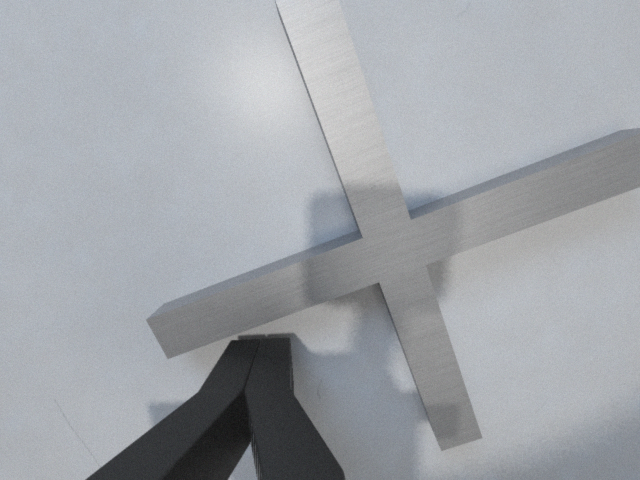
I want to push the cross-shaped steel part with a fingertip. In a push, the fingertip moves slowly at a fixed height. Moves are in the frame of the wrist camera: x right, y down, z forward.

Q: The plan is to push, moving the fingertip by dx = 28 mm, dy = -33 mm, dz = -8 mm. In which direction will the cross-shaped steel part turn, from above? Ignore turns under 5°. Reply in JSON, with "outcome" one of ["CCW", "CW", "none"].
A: {"outcome": "CW"}

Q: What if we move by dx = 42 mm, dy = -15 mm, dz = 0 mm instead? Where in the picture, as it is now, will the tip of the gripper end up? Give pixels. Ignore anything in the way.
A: (388, 316)

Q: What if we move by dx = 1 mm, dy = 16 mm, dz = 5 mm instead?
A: (269, 402)

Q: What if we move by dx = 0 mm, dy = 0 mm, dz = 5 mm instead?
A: (265, 356)
